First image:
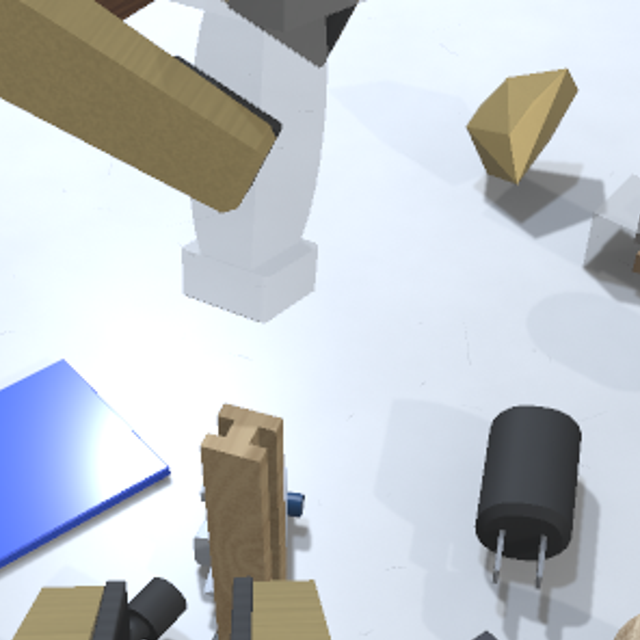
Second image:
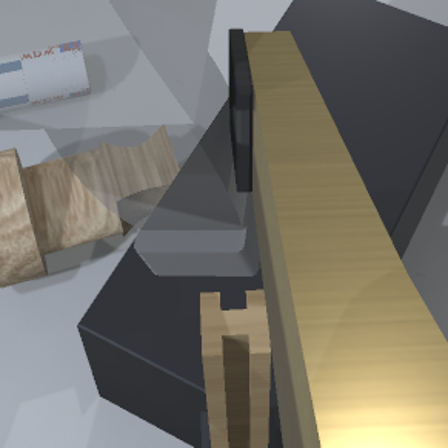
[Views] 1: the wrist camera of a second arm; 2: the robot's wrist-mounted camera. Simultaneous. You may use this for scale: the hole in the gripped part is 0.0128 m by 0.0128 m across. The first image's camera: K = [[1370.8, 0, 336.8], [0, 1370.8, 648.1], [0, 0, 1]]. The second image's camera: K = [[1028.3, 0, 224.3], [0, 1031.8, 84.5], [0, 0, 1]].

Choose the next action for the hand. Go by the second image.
Swing the gripped part's tail end 15° to the right, pivoting on its lower end. Roll it 12° anticlockwise, as seen from its tail end. Shift the gripped part 2.8 mm to the right and 1.6 mm nearer to the camera. Then guide it straight on.

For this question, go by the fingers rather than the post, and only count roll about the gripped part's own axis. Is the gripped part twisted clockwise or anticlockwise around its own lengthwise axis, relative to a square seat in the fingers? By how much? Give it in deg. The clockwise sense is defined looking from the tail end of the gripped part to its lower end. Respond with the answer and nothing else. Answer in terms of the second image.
Clockwise, 11°

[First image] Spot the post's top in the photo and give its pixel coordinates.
(241, 431)

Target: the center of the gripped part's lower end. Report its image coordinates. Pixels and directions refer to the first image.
(249, 292)

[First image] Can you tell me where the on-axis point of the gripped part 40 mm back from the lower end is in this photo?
(263, 42)

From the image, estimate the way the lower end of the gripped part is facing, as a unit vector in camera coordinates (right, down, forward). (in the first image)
[-0.09, 0.76, 0.64]

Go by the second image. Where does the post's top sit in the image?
(234, 322)

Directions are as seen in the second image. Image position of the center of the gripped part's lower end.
(212, 225)

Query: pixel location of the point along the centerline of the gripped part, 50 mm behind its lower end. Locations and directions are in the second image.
(83, 23)

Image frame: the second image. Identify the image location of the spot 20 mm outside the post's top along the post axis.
(232, 268)

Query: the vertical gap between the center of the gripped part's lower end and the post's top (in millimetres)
31.0 mm

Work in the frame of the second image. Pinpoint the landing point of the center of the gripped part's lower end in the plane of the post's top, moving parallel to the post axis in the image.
(218, 314)

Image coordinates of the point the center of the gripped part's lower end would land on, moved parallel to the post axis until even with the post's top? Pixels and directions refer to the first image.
(255, 423)
